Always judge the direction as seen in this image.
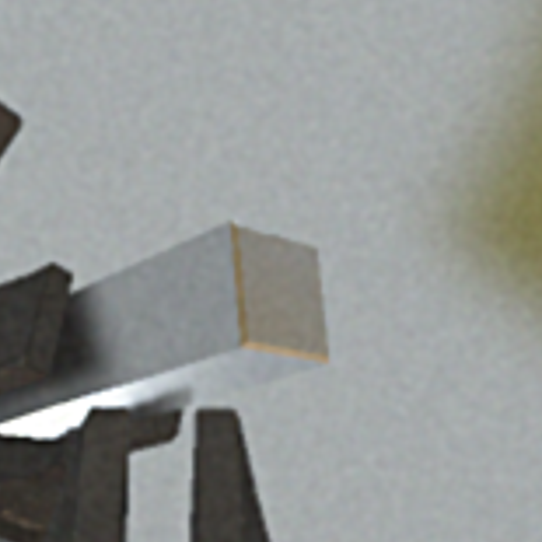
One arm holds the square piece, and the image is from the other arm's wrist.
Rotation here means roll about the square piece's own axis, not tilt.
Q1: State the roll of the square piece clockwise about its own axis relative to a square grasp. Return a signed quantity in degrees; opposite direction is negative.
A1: -18
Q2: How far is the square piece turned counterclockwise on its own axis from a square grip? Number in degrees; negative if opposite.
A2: 18
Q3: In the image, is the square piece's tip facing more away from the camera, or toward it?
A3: Toward
